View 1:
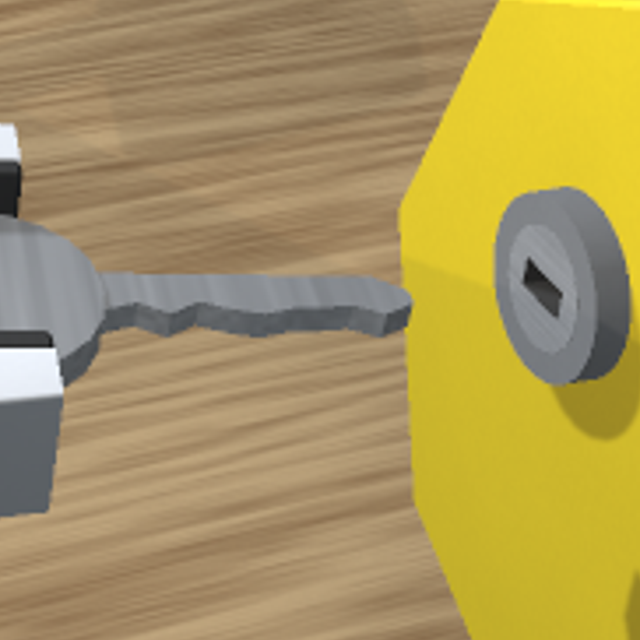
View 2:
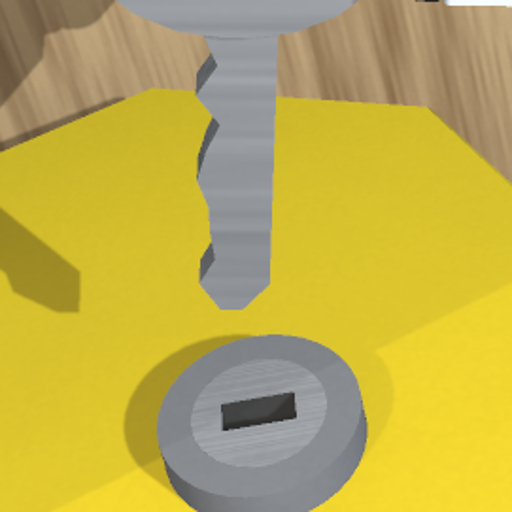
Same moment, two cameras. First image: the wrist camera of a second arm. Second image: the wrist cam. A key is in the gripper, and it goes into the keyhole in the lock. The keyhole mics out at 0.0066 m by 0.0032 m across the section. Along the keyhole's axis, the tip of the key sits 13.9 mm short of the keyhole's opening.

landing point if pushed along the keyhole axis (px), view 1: (541, 287)
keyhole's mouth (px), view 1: (542, 288)
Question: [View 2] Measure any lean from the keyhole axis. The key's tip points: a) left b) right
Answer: a
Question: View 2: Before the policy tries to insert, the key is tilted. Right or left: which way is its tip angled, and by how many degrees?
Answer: Left, 10 degrees
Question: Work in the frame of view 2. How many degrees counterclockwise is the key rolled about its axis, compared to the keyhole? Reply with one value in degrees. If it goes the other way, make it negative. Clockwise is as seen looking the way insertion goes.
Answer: -3
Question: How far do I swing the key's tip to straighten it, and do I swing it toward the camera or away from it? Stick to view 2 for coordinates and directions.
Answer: 5°, toward the camera
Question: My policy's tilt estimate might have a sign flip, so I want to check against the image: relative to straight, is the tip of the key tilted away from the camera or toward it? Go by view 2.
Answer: The tip is tilted away from the camera.
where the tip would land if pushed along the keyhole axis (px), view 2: (259, 411)
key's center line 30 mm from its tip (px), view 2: (235, 8)
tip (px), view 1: (408, 308)
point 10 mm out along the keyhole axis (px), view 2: (238, 330)
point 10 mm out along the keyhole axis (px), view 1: (446, 303)
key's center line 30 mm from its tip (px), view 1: (86, 305)
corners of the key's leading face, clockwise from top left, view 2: (220, 285), (242, 285), (242, 309), (220, 309)
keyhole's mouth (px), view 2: (258, 411)
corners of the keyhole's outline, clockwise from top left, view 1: (527, 256), (563, 293), (557, 321), (522, 283)
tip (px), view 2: (231, 297)
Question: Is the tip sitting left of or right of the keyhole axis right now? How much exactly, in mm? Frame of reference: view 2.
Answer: right, 0.1 mm
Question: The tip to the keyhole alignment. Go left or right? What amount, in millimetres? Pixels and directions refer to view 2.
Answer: left, 0.1 mm
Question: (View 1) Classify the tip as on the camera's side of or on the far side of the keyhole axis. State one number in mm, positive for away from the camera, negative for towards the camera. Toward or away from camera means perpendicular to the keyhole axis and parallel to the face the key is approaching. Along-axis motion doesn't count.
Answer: 0.1
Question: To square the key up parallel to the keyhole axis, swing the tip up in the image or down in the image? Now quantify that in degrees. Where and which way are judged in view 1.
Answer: up, 9 deg
